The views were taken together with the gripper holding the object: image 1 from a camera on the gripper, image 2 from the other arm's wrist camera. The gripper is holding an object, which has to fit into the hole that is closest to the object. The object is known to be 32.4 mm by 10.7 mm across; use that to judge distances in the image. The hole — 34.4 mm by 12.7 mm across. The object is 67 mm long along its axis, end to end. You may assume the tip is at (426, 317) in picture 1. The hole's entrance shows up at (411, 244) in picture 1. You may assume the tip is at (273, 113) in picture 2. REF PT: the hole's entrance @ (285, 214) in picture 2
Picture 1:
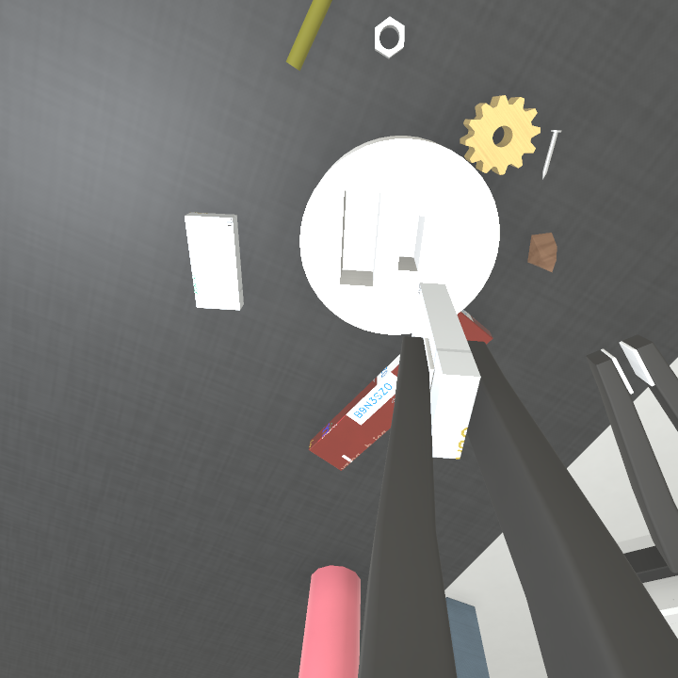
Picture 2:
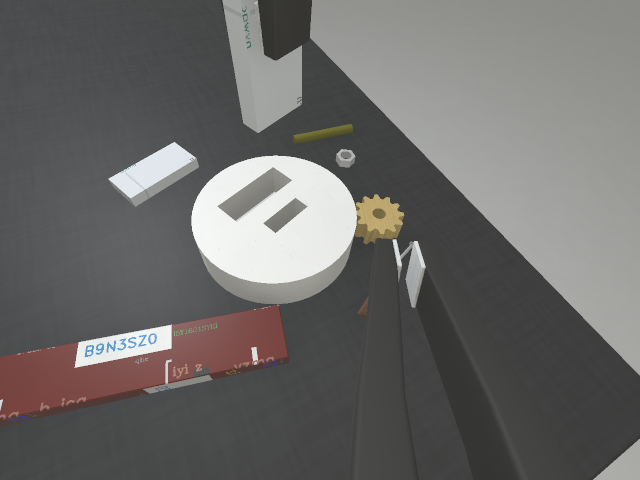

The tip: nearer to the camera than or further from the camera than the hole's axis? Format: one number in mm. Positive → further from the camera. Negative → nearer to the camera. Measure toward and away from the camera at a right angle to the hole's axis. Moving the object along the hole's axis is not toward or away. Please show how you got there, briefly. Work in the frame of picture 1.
Picture 1: tip at (426, 317), hole at (411, 244)
Picture 2: tip at (273, 113), hole at (285, 214)
Let g be the gap along the axis, d the offset away from picture 1's camera, and s the offset to the right in picture 1
s ≈ -2.4 mm
In picture 1 it looks 32.2 mm out along the axis: 0.28 g + 0.96 d + 0.02 s = 32.2
In picture 2 it looks 52.6 mm out along the axis: 0.63 g - 0.71 d - 0.3 s = 52.6
Solving: g = 90.5 mm, d = 7.2 mm
Answer: 7.2
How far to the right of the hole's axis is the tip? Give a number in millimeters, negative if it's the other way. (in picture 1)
-2.4
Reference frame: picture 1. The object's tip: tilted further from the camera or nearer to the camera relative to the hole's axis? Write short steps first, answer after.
Tip at (426, 317)
50 mm back along its center line: (443, 385)
If it were straight, that would be at (443, 381)
The difference has a component of 4.6 px further from the camera
At about 2.47 px/mm, that's 4.6 / 2.47 = 1.9 mm
Its back end leans asin(1.9 / 50) = 2° that way, so its tip points nearer to the camera
Answer: Nearer
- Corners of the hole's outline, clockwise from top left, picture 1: (403, 214), (425, 216), (417, 271), (397, 270)
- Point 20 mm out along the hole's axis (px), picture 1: (413, 253)
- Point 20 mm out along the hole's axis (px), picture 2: (285, 196)
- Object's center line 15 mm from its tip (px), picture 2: (271, 87)
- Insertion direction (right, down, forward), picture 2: [-0.06, 0.57, 0.82]
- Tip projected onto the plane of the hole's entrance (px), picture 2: (279, 220)
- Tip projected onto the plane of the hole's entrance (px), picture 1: (410, 255)
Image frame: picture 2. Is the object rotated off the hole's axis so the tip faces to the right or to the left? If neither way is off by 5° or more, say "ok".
ok
